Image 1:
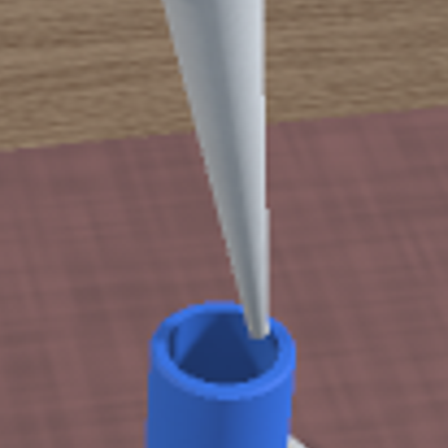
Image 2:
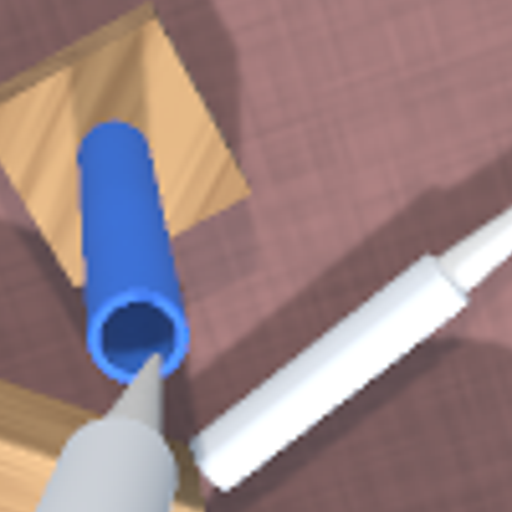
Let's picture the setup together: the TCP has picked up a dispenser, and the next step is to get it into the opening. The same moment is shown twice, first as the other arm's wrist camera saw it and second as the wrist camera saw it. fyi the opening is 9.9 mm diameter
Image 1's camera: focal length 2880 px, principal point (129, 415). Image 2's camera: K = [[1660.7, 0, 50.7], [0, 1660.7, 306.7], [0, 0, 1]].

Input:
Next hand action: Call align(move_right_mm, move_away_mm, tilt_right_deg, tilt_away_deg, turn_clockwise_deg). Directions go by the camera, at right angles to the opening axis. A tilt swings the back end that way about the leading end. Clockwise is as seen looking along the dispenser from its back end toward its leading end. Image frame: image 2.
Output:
align(-1.8, -3.2, 7, 9, 0)
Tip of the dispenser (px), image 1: (259, 331)
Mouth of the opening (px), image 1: (223, 346)
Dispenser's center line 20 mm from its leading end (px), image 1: (236, 171)
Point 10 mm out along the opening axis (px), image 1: (229, 258)
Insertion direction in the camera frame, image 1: [-0.03, 0.73, 0.68]
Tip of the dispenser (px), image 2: (155, 360)
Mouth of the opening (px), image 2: (138, 338)
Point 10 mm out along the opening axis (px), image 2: (142, 369)
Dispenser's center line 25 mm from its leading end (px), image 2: (136, 416)
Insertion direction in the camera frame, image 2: [0.00, -0.35, 0.94]
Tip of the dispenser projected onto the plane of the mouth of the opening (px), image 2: (155, 359)
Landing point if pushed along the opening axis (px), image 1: (258, 334)
